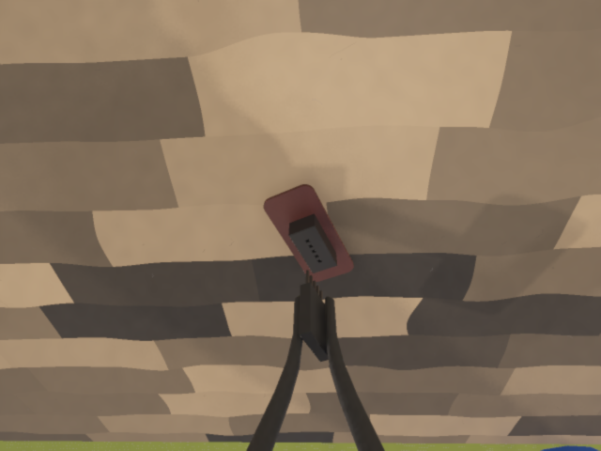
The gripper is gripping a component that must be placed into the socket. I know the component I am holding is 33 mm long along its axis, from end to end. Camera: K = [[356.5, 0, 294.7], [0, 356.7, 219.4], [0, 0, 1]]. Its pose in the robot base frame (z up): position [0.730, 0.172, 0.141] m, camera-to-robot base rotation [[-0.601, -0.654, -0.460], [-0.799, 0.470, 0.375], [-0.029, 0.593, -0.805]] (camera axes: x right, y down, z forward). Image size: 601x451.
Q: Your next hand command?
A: It's lined up and straight, so push it straight in.

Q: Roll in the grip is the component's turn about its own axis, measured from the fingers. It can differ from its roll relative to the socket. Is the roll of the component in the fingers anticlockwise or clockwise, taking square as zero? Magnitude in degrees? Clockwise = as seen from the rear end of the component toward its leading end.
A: Anticlockwise, 26.5°

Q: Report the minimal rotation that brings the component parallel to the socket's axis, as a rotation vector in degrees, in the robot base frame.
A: [0, 0, 0]

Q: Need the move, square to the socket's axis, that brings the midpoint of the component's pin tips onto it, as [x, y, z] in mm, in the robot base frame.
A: [-0.2, 0.1, 0.0]

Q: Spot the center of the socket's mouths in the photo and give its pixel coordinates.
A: (313, 251)

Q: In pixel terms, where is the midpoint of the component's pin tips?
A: (314, 281)

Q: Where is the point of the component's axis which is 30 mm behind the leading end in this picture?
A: (315, 341)

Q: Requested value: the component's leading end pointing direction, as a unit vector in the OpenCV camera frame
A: [0.03, -0.59, 0.80]

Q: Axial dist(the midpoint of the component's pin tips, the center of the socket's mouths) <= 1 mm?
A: No

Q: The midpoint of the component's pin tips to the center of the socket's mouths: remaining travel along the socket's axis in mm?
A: 19.8 mm

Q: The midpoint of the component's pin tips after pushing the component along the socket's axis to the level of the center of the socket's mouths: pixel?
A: (313, 251)
